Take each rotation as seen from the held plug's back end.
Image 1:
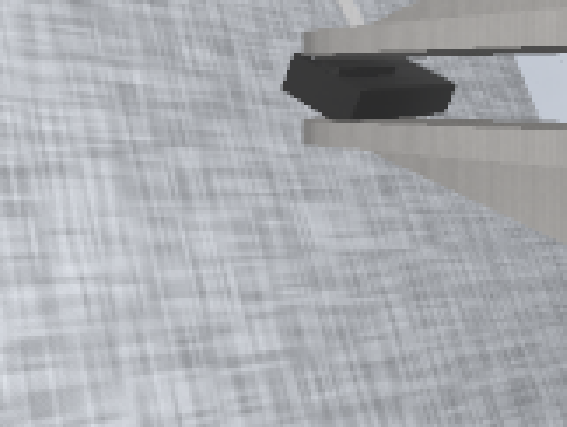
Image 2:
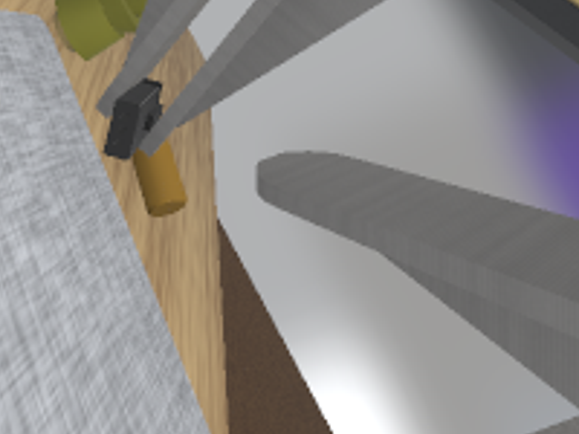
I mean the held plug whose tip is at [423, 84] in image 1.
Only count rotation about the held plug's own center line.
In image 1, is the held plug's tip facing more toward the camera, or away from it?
Away
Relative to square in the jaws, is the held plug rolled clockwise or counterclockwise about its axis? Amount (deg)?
25.6° clockwise
